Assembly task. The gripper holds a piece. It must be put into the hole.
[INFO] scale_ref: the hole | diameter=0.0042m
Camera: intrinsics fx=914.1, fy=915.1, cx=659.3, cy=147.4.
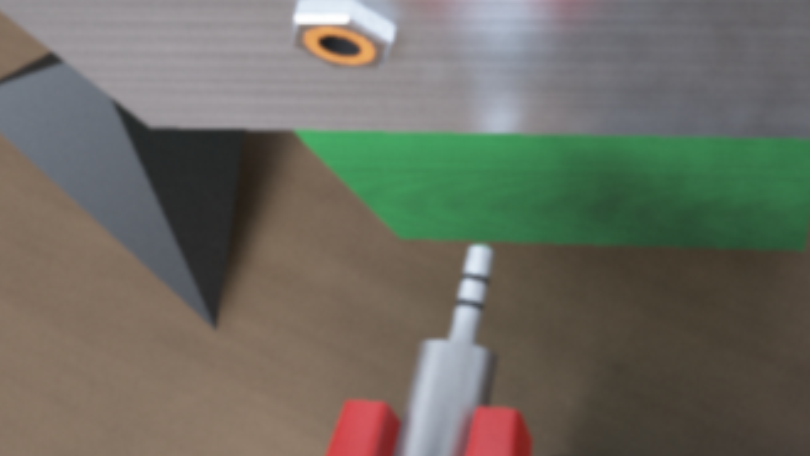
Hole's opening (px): (339, 45)
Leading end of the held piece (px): (482, 247)
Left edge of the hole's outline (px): (317, 41)
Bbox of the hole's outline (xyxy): [317, 34, 362, 57]
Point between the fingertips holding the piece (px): (441, 422)
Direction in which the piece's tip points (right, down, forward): [0.13, -0.90, 0.42]
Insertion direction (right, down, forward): [0.06, -0.90, 0.43]
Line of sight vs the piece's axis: 72.8 deg
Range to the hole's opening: 9.4 cm
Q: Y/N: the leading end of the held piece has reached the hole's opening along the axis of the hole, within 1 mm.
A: No
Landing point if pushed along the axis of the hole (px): (488, 209)
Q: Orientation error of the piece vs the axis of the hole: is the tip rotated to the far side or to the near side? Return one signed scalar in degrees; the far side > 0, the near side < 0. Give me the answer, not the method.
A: -1.2
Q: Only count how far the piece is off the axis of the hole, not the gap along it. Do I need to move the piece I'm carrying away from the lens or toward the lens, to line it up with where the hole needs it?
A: I need to move it toward the lens.
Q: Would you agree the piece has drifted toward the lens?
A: No
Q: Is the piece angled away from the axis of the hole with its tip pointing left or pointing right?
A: Right
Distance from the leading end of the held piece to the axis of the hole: 42.2 mm
